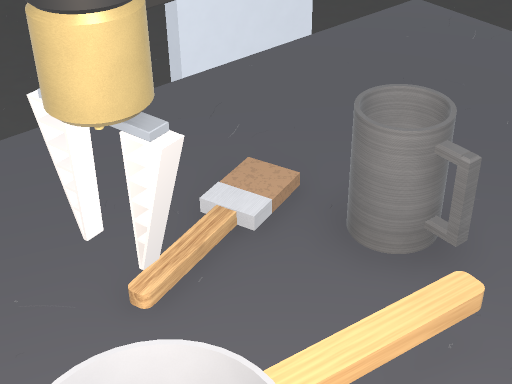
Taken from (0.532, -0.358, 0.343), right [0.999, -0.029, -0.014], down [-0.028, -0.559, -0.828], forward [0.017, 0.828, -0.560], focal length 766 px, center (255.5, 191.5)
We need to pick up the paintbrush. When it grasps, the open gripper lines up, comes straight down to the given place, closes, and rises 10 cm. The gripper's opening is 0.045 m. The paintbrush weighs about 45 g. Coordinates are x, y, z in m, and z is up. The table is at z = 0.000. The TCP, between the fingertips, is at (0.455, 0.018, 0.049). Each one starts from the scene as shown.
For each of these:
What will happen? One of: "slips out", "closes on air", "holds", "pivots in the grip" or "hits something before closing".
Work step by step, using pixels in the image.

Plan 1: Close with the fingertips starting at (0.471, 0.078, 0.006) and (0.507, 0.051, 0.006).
Open fingertips: (159, 243) and (209, 266)
Their height above the table: 0.006 m
Way in: clear.
The fingers overlap it by 0.006 m from their tips.
Width at the pads: 0.018 m
Once gripped, the pads press on it head-on.
Weight: about 45 g
Center of mass: (226, 214), 0.055 m horizontally from the middle of where it's gripped
The pads can hold that.
Answer: holds

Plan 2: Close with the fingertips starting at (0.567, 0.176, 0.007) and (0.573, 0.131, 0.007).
Open fingertips: (285, 165) and (297, 195)
Their height above the table: 0.007 m
Way in: clear.
The fingers overlap it by 0.005 m from their tips.
They meet a corner or a slope.
That's too steep for friction to hold.
Answer: slips out
